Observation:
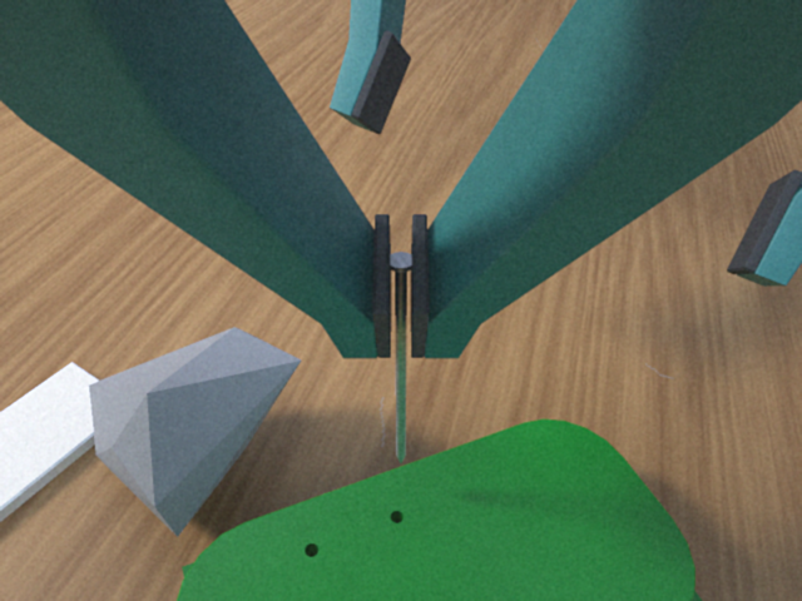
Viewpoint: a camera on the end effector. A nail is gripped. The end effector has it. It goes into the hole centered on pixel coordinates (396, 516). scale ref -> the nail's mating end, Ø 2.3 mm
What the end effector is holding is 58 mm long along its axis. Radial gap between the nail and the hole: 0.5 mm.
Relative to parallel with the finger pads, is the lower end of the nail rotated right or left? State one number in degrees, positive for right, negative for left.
0
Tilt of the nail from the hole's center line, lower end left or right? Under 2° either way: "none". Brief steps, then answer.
Lower end at (401, 463)
50 mm back along its center line: (401, 294)
If it were straight, that would be at (420, 310)
The difference has a component of 21.7 px left
At about 5.53 px/mm, that's 21.7 / 5.53 = 3.9 mm
Its top leans asin(3.9 / 50) = 4° that way, so its lower end points right
Answer: right
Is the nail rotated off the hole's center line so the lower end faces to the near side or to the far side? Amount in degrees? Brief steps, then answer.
If it were straight, the nail would be seen about 32° from end-on
It's seen about 37° from end-on
Its top leans 37 - 32 = 5° to the far side, so its lower end points to the near side
Answer: 5° to the near side
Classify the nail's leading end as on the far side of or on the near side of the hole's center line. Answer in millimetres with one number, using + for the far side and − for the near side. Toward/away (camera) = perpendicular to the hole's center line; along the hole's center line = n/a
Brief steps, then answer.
Lower end at (401, 463), hole at (396, 516)
Gap along the axis ≈ 10.5 mm
Pushed straight in, it lands at (398, 486)
Its miss has a component of 30.3 px to the far side
Scale that way ≈ 3.82 px/mm
Offset = 30.3 / 3.82 = 7.9 mm
Answer: 7.9
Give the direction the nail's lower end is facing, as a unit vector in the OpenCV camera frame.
[0.00, 0.79, 0.62]
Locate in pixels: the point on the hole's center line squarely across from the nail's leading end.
(399, 494)
